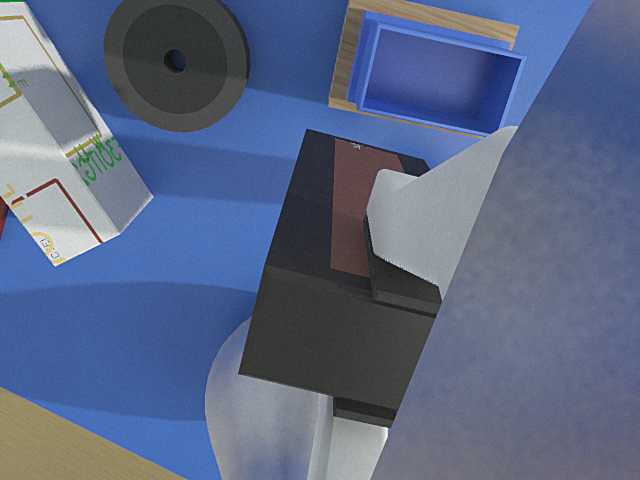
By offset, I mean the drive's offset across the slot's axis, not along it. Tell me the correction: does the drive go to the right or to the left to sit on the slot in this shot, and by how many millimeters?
To the right, 22.6 millimeters
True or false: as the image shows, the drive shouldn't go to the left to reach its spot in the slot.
True
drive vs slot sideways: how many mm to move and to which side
22.6 mm, right
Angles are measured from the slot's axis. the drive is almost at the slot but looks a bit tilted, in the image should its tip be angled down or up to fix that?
its tip should be angled up.
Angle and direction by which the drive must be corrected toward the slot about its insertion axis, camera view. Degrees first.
3.0° counterclockwise
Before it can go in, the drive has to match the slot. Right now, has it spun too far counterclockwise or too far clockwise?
clockwise
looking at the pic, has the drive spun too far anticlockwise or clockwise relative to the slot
clockwise
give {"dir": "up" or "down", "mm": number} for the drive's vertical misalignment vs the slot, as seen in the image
{"dir": "down", "mm": 25.3}
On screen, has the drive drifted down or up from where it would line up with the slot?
Down
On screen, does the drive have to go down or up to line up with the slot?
Up
